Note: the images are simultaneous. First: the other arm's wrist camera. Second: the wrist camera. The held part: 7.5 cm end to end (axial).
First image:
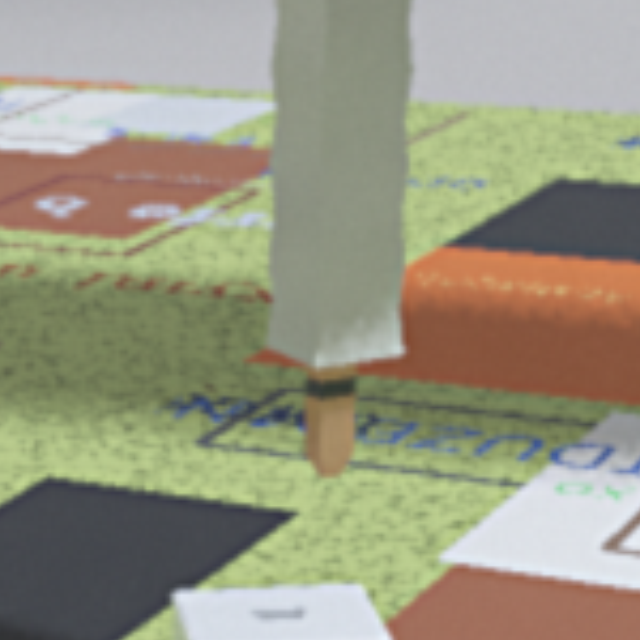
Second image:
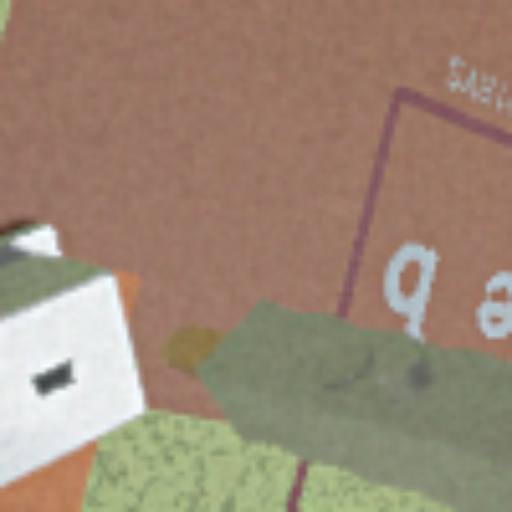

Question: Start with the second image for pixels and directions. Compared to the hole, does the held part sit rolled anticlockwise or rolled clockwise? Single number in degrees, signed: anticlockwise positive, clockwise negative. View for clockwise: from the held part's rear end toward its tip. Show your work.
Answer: Across its tip, its midline runs from [160, 352] to [174, 337]
Matched to the hole, that would run from [159, 348] to [176, 340]
So it's rolled about 21° anticlockwise
=> 21
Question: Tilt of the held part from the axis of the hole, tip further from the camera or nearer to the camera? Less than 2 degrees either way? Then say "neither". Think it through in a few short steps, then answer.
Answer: If it were straight, the held part would be seen about 39° from end-on
It's seen about 39° from end-on
Its rear end leans 39 - 39 = 0°
=> neither
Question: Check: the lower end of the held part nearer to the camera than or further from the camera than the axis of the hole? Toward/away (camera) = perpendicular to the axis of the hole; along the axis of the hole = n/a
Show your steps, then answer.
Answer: The second image: tip at [167, 344], hole at [54, 379]
The first image: tip at [330, 475], hole at [279, 614]
Let g be the gap along the axis, d the offset away from the second image's camera, and s the offset downward in the second image
s ≈ -6.1 mm
In the second image it looks 8.1 mm out along the axis: 0.58 g + 0.81 d + 0.03 s = 8.1
In the first image it looks 12.7 mm out along the axis: 0.94 g - 0.17 d - 0.31 s = 12.7
Solving: g = 11.8 mm, d = 1.8 mm
=> Further
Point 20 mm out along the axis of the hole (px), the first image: [283, 403]
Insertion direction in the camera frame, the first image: [0.04, 0.92, 0.38]
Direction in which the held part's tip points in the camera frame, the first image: [0.04, 0.92, 0.38]
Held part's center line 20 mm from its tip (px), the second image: [317, 388]
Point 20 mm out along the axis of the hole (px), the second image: [188, 424]
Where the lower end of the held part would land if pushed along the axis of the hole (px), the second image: [90, 322]
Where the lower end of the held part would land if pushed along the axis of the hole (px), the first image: [327, 598]
